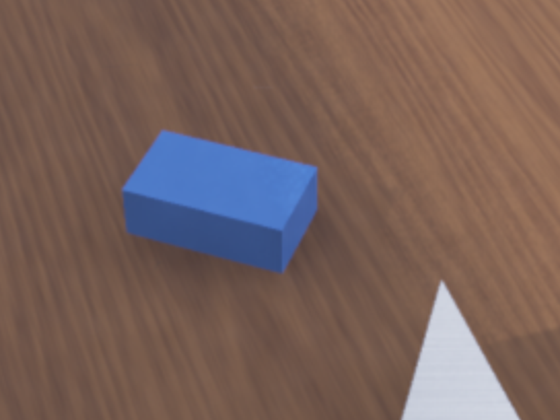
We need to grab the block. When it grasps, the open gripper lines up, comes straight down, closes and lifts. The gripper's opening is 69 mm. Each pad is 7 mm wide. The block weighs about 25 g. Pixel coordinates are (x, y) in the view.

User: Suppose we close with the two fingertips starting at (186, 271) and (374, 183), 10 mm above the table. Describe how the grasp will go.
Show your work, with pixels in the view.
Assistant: Way in: clear.
The fingers overlap it by 8 mm from their tips.
They meet a corner or a slope.
That's too steep for friction to hold.
Answer: It slips out as the fingers close.
